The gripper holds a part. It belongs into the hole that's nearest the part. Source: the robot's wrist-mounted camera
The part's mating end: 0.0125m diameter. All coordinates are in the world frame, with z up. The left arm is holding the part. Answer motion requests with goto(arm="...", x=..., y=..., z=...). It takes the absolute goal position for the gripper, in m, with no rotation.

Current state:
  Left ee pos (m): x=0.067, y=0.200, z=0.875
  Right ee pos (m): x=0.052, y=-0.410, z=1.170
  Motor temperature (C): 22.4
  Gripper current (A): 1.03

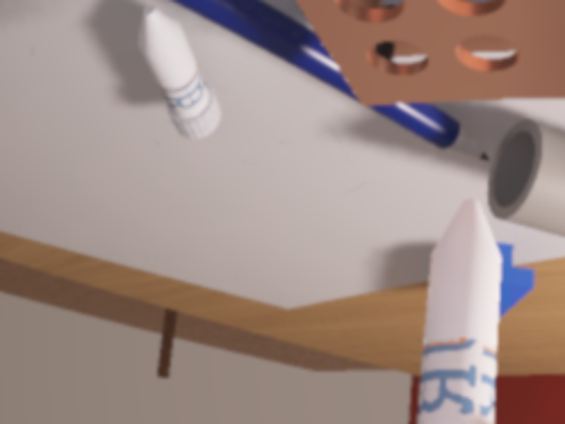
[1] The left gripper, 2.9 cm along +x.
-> goto(arm="left", x=0.096, y=0.200, z=0.875)
